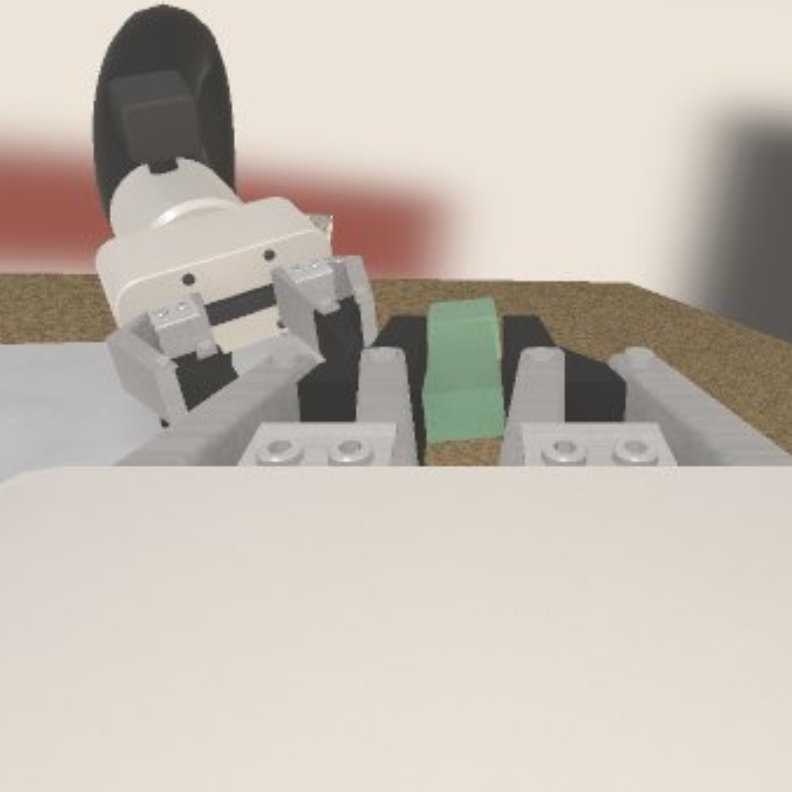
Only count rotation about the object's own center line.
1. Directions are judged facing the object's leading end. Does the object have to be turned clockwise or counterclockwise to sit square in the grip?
Counterclockwise
